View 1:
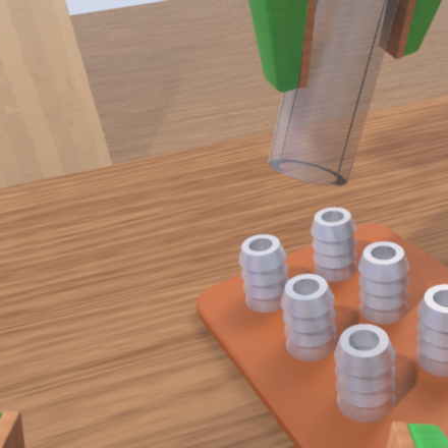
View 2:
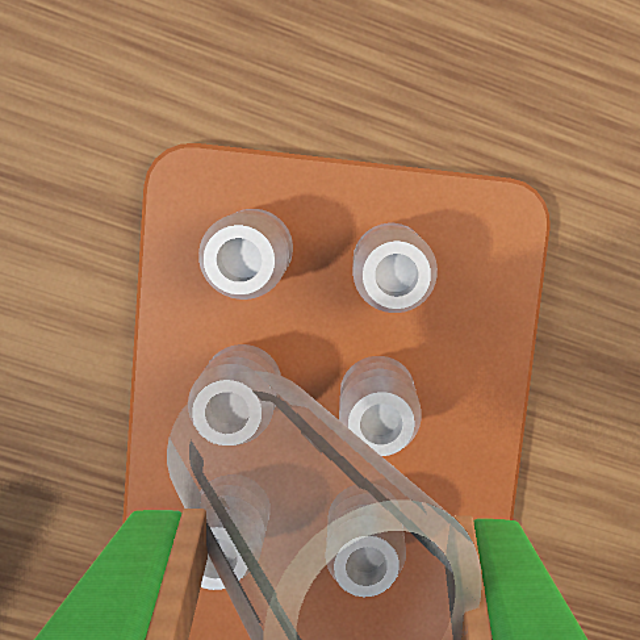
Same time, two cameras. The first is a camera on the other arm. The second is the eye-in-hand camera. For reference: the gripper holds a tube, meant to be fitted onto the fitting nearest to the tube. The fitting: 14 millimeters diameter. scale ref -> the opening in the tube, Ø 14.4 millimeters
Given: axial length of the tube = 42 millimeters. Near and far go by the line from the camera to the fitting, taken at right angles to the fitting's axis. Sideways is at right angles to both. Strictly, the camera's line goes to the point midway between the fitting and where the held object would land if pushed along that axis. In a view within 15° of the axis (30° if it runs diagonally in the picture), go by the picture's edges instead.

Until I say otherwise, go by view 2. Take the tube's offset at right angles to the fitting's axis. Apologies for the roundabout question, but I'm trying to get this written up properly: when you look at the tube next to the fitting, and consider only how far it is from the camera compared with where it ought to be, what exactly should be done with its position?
Move it farther from the camera
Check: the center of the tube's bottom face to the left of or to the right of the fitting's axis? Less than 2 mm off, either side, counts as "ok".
Right
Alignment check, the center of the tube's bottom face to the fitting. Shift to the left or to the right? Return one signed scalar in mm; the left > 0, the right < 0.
4.3
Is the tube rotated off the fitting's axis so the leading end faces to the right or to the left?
Left
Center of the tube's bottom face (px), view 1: [308, 172]
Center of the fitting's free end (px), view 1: [306, 286]
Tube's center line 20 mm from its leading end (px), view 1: [329, 87]
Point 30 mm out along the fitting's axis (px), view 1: [295, 181]
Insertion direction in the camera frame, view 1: [0.09, 0.82, 0.56]
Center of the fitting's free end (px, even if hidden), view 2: [227, 413]
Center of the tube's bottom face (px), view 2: [246, 445]
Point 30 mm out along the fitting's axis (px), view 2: [192, 483]
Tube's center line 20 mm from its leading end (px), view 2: [296, 507]
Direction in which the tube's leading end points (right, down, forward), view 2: [-0.47, -0.16, 0.87]
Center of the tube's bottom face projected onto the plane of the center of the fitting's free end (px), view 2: [268, 386]
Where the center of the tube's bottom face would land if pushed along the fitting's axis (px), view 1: [316, 269]
